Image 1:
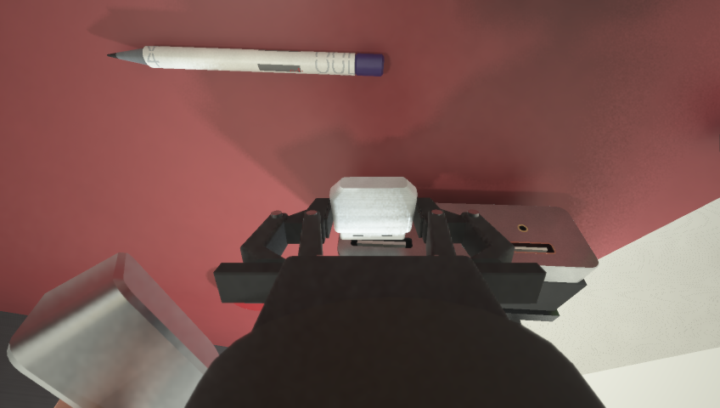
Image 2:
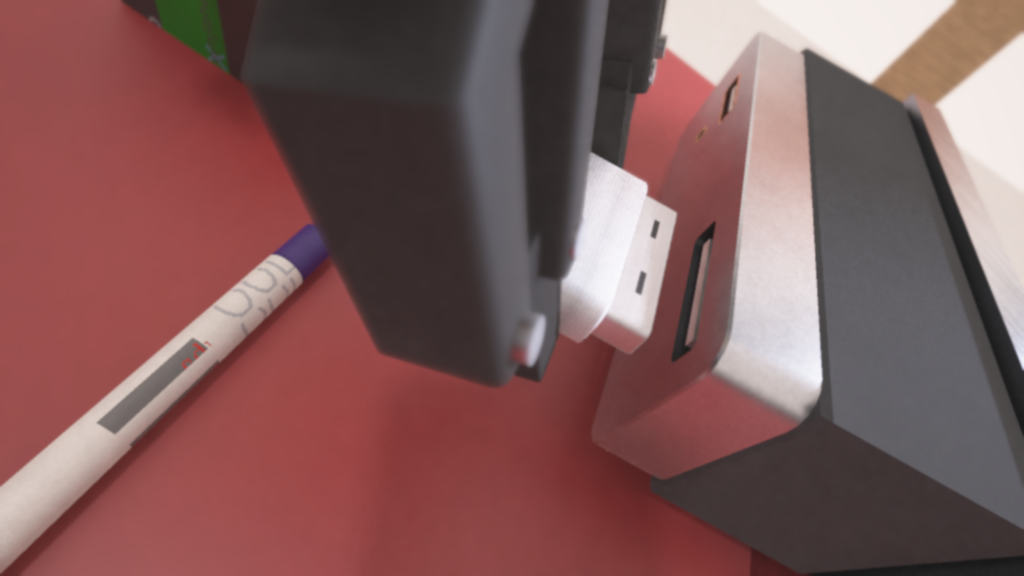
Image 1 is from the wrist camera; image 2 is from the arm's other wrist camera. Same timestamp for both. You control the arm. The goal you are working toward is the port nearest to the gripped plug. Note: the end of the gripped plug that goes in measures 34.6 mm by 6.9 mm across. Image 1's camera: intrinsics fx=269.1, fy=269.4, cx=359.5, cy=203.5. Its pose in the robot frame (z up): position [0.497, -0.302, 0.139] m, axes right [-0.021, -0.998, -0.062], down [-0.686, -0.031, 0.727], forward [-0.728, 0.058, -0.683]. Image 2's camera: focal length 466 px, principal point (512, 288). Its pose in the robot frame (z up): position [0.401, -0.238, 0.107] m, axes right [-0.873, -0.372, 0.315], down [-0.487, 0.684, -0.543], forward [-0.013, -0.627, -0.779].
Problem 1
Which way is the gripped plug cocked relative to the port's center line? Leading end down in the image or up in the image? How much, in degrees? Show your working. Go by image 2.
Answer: Leading end at (655, 276)
10 mm back along its center line: (606, 249)
If it were straight, that would be at (606, 249)
The difference has a component of 0.0 px down in the image
At about 5.67 px/mm, that's 0.0 / 5.67 = 0.0 mm
Its rear end leans asin(0.0 / 10) = 0° that way
So: 0°

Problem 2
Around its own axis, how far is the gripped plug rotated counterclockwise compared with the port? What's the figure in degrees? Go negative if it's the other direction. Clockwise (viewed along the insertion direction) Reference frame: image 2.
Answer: 3

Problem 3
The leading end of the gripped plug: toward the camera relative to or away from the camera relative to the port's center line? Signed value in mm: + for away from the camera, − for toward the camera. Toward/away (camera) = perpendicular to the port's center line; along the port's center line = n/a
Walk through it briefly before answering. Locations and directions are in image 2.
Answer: Image 2: leading end at (655, 276), port at (695, 285)
Image 1: leading end at (372, 234), port at (381, 241)
Let g be the gap along the axis, d the offset away from image 2's camera, and s the offset downward in image 2
s ≈ 2.1 mm
In image 2 it looks 6.5 mm out along the axis: 0.94 g + 0.33 d = 6.5
In image 1 it looks -5.2 mm across the axis (right is positive): 0.73 d - 0.68 s = -5.2
Solving: g = 8.7 mm, d = -5.2 mm
So: -5.2
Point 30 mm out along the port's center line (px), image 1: (383, 205)
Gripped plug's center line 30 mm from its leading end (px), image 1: (373, 195)
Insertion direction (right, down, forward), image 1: [0.02, 0.69, 0.73]
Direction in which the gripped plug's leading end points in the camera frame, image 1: [0.02, 0.69, 0.73]
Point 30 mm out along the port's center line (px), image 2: (557, 207)
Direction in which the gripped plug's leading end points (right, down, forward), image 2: [0.87, 0.49, 0.01]
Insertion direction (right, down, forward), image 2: [0.87, 0.49, 0.01]
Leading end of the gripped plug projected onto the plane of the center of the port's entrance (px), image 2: (697, 299)
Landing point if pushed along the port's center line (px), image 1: (372, 243)

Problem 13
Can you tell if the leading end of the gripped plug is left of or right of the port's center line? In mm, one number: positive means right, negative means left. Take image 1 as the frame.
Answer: -5.2

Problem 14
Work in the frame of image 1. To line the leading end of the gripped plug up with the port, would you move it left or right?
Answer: Right
